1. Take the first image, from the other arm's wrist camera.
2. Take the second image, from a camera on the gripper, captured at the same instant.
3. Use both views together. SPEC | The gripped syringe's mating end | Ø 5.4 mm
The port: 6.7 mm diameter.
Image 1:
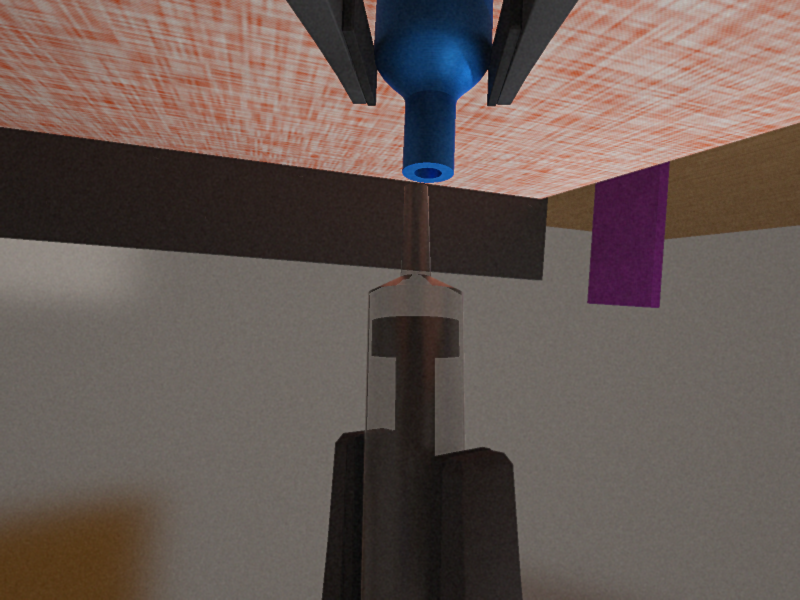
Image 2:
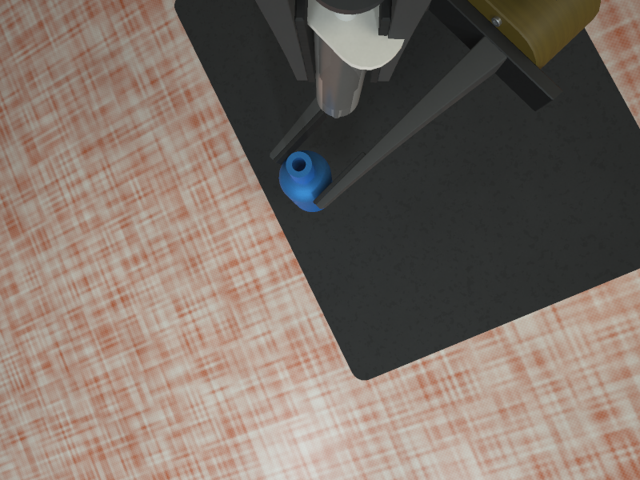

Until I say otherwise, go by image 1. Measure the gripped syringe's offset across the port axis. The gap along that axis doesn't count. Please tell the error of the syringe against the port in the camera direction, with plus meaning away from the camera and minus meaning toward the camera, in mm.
-26.6 mm
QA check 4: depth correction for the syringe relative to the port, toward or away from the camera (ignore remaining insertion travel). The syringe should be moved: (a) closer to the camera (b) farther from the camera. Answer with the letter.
b
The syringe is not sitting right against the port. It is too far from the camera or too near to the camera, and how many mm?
Too near to the camera, by 26.6 mm.
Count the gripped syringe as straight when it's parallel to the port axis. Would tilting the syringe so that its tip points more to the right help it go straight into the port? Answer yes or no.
yes
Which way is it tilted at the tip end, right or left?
left
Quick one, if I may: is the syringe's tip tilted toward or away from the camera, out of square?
Away
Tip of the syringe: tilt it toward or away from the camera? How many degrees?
Toward, 2°
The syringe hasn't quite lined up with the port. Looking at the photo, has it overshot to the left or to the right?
It has overshot to the left.
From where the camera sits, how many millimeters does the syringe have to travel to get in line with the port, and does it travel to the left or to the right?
2.3 mm, to the right
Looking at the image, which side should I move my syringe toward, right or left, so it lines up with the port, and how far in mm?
Right, 2.3 mm
